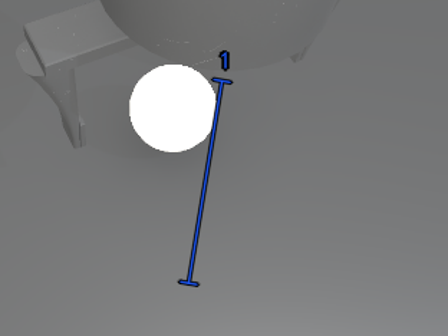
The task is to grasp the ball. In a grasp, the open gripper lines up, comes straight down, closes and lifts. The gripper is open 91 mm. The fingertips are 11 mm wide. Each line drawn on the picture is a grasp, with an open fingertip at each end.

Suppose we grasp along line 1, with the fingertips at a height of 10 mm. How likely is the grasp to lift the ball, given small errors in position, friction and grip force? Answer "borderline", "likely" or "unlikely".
unlikely
